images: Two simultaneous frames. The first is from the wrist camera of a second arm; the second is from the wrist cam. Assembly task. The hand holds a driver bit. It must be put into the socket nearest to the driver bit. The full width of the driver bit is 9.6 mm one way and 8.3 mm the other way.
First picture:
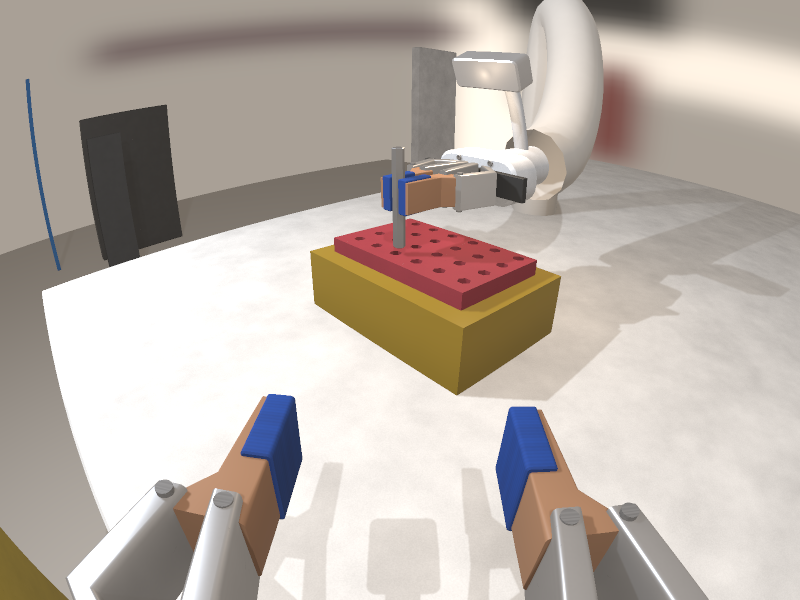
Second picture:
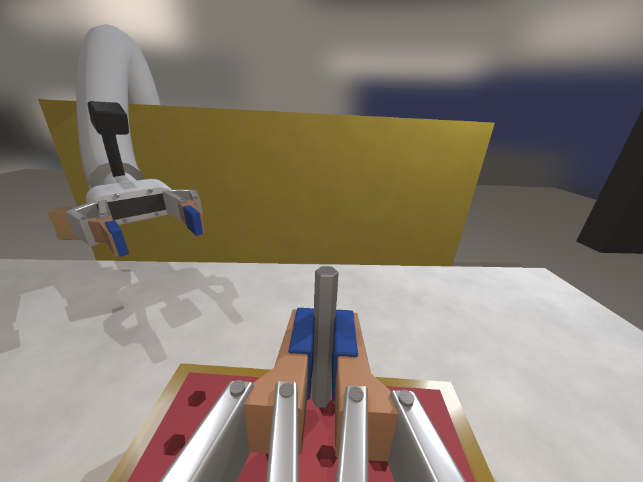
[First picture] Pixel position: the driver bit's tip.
(399,246)

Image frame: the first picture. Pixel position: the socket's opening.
(395,252)

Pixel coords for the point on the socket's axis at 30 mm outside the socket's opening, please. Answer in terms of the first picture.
(395,215)

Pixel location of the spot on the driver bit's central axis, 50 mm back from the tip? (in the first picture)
(398,183)

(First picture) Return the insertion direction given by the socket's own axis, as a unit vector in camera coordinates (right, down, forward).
[0.00, 0.90, 0.44]

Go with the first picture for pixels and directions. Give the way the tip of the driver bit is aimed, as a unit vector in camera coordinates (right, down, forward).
[0.02, 0.88, 0.47]

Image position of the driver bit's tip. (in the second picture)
(320,400)

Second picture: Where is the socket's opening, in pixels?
(327,407)

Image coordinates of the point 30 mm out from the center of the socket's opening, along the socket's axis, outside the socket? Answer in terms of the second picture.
(331,368)

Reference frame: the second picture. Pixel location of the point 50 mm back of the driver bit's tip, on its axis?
(324,322)

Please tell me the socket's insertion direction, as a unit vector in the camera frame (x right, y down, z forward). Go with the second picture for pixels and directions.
[-0.05, 0.90, 0.43]

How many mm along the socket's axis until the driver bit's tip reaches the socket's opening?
6.2 mm

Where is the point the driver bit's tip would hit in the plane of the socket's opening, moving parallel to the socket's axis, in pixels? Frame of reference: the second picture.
(320,407)

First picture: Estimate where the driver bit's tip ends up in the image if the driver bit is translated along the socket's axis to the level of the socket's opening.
(399,254)

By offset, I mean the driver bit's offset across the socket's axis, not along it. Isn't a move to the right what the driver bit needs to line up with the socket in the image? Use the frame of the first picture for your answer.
No

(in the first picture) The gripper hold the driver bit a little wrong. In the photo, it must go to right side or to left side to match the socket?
Left side

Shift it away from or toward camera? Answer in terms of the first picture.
Away

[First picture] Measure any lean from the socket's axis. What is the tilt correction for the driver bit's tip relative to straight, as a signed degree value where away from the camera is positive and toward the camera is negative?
-2.2°

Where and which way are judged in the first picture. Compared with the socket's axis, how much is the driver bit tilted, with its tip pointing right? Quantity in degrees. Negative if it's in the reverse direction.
1.1

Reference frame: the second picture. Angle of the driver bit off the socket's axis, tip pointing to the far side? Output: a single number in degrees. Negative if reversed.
-2.2

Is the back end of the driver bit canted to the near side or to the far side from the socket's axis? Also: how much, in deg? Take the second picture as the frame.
far side, 2.2°
